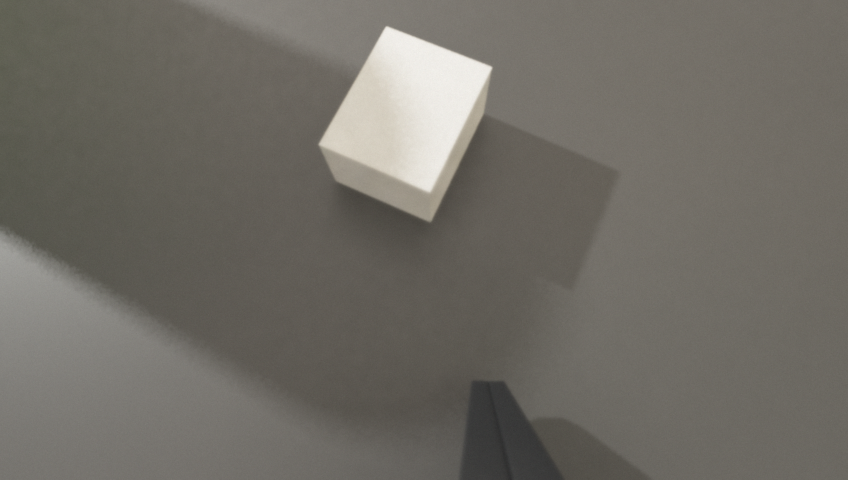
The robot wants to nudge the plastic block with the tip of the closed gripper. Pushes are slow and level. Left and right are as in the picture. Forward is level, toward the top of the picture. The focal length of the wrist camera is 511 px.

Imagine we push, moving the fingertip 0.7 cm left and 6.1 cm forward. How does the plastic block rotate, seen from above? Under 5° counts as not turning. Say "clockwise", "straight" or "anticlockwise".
anticlockwise

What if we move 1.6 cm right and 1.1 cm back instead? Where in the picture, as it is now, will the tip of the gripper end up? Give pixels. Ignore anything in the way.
[578, 450]

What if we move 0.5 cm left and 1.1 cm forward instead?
[457, 329]
